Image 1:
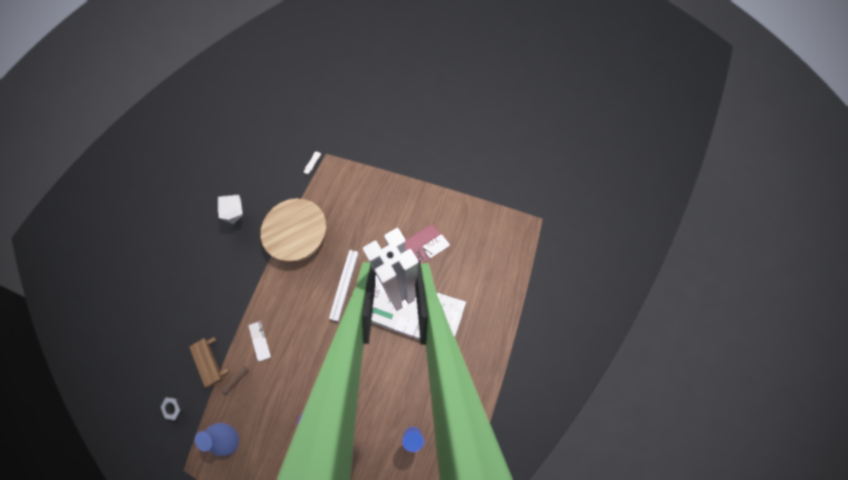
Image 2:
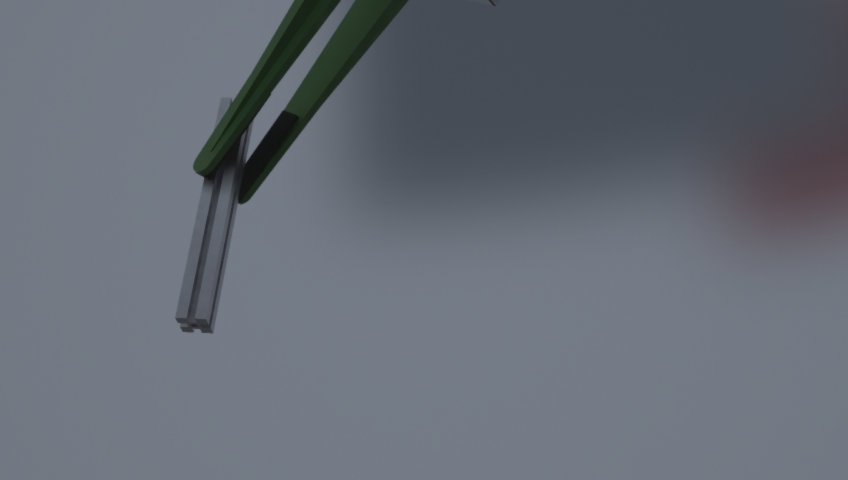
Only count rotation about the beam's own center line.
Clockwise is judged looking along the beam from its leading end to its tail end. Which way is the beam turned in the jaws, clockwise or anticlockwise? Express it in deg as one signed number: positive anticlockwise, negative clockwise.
-31
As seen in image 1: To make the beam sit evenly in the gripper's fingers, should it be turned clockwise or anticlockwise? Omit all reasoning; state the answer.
clockwise
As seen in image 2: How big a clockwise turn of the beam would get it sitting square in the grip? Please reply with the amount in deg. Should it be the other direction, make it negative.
-31
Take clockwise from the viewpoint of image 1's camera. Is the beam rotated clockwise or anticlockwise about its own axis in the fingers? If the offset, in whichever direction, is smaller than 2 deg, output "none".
anticlockwise
